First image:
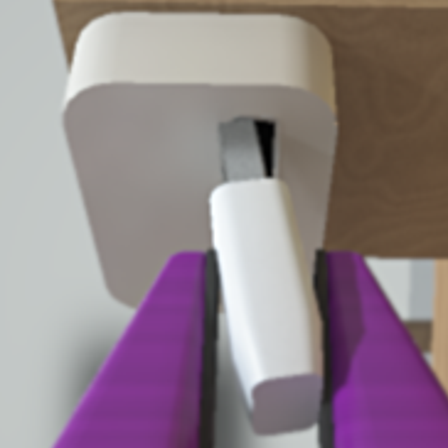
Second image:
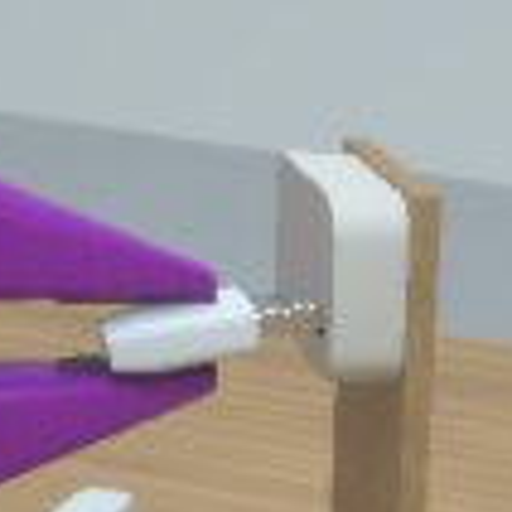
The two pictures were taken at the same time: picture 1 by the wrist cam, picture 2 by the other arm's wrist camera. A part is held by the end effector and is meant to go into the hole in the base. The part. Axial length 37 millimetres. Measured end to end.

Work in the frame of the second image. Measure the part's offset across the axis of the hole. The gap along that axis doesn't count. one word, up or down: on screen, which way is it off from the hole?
up
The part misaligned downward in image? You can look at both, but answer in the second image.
No
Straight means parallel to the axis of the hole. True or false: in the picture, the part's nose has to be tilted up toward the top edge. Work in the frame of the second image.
False
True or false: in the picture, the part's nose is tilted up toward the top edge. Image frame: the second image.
True
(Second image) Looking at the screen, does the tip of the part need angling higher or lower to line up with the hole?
Lower
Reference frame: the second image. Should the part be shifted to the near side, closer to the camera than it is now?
No
